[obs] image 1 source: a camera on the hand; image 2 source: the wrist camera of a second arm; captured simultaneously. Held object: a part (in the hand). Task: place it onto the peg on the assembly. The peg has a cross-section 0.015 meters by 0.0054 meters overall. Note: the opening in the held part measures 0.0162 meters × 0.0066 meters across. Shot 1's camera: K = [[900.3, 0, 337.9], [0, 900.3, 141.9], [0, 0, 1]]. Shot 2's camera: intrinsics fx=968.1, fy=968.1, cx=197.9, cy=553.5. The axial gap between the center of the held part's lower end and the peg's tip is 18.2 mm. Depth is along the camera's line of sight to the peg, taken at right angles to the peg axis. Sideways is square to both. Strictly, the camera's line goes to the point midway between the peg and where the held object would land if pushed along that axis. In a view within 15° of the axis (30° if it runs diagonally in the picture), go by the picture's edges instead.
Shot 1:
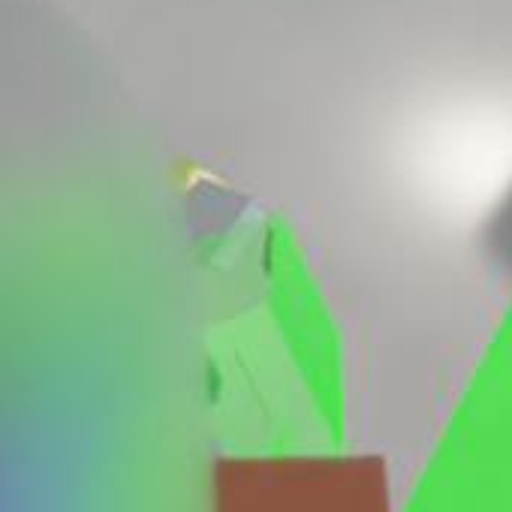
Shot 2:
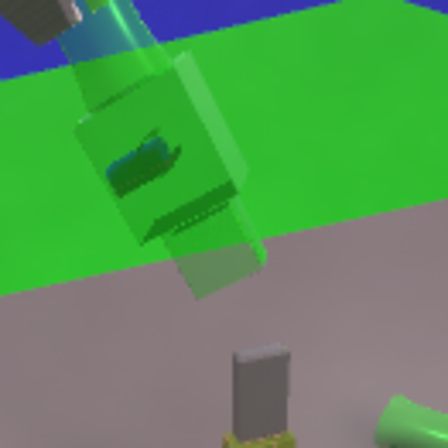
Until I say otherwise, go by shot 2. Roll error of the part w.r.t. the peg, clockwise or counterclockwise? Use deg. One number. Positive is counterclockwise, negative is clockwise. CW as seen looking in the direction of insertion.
-26

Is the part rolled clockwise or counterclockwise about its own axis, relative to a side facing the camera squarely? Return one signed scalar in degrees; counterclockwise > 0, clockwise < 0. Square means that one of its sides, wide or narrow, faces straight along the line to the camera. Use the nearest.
-17

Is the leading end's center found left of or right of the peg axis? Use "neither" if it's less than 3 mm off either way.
left

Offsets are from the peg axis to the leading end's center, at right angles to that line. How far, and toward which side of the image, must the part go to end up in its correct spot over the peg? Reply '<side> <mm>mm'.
right 8mm

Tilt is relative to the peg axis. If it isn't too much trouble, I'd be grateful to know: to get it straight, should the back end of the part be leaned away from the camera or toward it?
Toward

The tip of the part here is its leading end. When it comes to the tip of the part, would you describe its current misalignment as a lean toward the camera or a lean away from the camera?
Toward

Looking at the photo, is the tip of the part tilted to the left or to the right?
To the right.

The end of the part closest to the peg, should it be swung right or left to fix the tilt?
It should be swung left.

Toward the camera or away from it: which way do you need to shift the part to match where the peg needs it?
Toward

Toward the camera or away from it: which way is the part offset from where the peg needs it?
Away
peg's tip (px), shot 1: (242, 239)
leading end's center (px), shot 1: (232, 261)
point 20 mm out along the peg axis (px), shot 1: (291, 264)
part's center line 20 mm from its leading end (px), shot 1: (218, 312)
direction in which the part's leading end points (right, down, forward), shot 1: [-0.01, -0.23, 0.97]
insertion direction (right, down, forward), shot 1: [-0.50, -0.11, 0.86]
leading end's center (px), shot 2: (232, 277)
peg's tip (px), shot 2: (261, 349)
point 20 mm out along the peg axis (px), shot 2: (262, 282)
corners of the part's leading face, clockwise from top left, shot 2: (202, 286), (268, 253), (264, 268), (196, 301)
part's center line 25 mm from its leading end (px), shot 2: (186, 191)
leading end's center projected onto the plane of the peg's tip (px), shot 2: (232, 337)
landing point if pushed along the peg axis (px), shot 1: (191, 239)
